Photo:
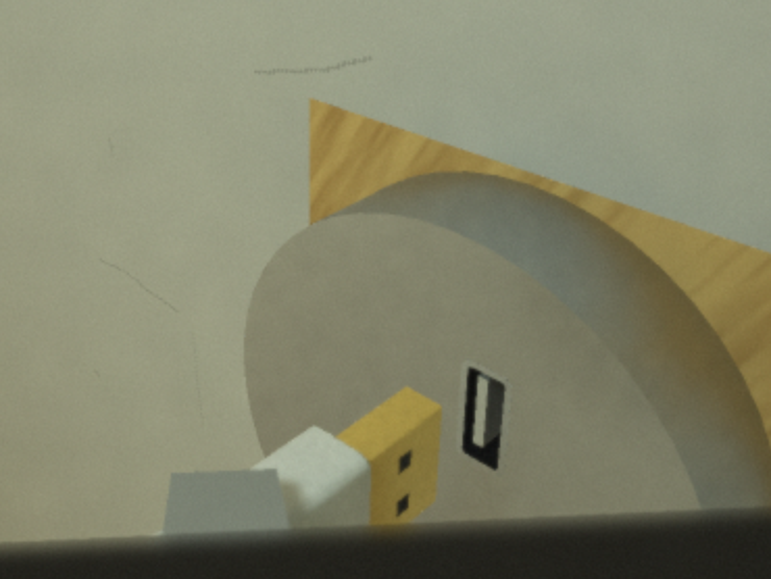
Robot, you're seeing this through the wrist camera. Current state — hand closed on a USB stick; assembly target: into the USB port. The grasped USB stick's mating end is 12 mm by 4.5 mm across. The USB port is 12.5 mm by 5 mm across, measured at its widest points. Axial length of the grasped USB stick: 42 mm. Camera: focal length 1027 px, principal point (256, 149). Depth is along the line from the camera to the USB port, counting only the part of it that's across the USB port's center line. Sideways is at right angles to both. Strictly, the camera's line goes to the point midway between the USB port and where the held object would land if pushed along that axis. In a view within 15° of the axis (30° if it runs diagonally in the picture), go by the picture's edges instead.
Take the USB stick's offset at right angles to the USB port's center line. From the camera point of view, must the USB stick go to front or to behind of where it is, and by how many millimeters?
To behind, 9.4 mm

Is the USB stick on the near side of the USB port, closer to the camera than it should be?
Yes

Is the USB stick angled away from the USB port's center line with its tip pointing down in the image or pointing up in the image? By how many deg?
0.0°

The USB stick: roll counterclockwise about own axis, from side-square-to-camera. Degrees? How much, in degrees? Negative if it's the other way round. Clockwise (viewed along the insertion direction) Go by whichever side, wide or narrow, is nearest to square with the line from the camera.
34.4
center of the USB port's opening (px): (483, 418)
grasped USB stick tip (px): (421, 443)
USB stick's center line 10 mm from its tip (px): (355, 494)
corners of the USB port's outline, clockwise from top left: (468, 365), (505, 383), (497, 471), (461, 451)
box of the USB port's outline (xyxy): [461, 365, 505, 471]
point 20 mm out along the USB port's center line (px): (370, 508)
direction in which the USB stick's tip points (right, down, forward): [0.72, -0.30, 0.63]
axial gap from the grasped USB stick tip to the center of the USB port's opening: 16.8 mm
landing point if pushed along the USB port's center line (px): (516, 369)
